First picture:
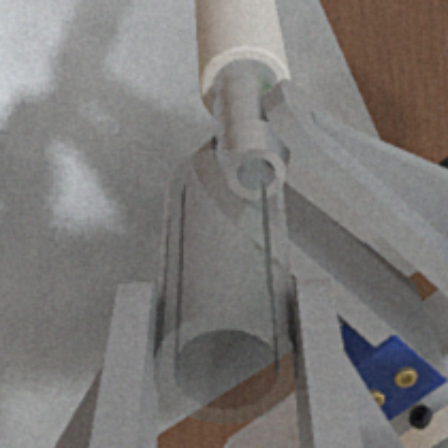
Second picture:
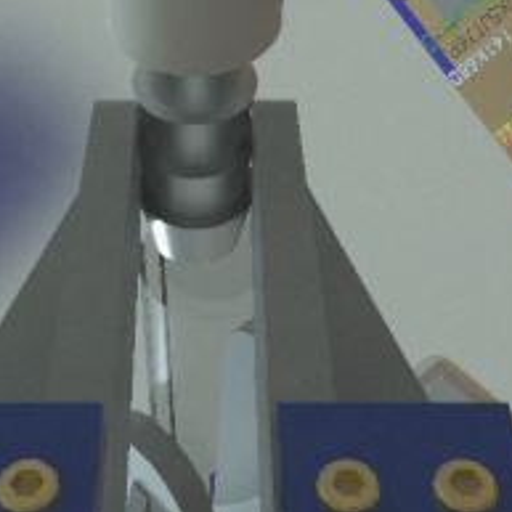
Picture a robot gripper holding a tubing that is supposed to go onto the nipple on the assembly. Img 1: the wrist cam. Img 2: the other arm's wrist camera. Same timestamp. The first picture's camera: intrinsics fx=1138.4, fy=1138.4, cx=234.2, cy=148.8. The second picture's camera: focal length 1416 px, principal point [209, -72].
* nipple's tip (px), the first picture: [256, 174]
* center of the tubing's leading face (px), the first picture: [224, 198]
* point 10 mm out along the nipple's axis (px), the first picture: [260, 208]
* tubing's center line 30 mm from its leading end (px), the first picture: [225, 321]
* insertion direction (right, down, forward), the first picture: [-0.05, -0.52, 0.85]
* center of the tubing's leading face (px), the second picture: [214, 255]
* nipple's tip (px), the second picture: [196, 229]
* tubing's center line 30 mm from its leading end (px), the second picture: [219, 402]
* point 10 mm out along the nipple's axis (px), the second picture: [196, 288]
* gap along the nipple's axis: 11.4 mm
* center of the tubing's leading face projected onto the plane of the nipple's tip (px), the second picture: [215, 188]
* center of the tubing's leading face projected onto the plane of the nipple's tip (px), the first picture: [221, 159]
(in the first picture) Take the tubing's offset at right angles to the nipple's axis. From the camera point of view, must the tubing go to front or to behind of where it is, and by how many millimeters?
To behind, 3.6 mm
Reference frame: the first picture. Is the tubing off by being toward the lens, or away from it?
Toward the lens, 3.6 mm.
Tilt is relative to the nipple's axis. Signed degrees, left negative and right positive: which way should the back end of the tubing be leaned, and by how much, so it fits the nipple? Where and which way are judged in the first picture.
+2°
